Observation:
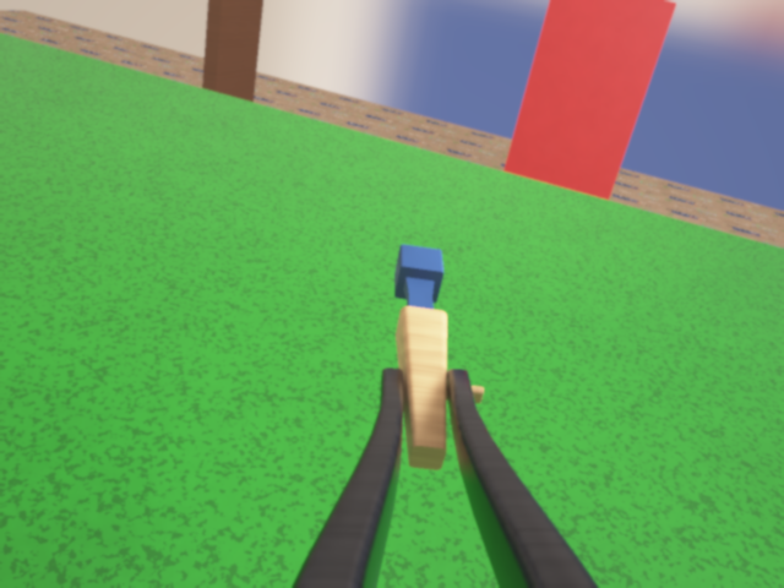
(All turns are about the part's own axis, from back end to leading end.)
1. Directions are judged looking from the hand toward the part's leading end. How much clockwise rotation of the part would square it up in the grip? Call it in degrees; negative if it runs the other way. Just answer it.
-8.5
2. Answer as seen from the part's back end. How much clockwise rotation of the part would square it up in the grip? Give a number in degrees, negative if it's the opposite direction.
-8.5
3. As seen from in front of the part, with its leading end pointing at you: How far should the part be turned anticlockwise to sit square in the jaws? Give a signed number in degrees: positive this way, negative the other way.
-8.5
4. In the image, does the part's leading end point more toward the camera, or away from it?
Away
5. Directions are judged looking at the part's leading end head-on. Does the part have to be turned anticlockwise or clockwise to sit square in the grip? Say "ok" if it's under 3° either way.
Clockwise
